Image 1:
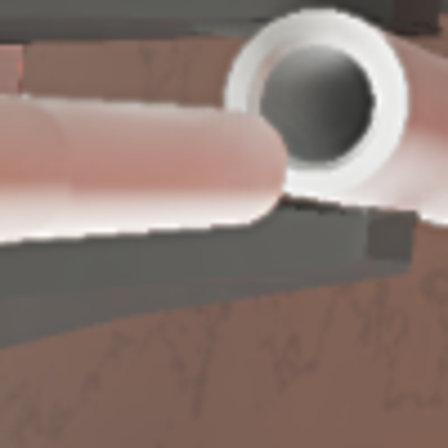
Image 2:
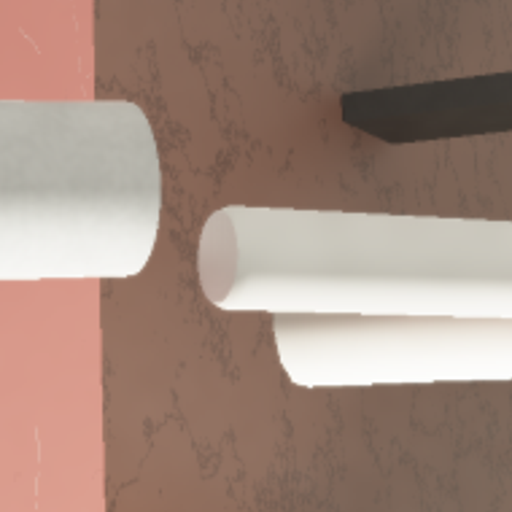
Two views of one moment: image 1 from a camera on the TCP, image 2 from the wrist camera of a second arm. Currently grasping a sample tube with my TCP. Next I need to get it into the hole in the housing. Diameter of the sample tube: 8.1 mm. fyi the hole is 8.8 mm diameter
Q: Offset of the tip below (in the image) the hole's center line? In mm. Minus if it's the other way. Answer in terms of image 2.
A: 5.5
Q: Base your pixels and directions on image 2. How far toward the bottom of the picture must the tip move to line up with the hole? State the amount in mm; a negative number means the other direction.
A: -5.5
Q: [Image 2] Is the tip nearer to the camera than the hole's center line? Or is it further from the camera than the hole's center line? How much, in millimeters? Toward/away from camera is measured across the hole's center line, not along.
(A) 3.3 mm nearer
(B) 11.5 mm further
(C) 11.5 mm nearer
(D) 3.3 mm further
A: A
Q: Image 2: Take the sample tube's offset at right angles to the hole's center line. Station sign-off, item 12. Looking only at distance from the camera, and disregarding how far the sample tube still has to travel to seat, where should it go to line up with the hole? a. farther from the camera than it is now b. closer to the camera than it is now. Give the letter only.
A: a
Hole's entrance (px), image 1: [314, 103]
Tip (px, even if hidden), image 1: [237, 166]
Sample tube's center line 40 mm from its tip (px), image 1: [38, 167]
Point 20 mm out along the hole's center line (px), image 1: [236, 78]
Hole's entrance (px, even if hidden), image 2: [126, 188]
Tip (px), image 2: [217, 257]
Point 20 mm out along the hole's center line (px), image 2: [349, 186]
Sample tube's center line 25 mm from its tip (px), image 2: [487, 268]
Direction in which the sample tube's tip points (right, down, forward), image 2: [-0.92, -0.05, -0.39]
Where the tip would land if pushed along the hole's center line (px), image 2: [143, 259]
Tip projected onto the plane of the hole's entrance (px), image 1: [261, 171]
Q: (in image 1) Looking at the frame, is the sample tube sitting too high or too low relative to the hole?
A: Too low
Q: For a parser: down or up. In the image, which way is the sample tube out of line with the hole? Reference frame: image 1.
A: down
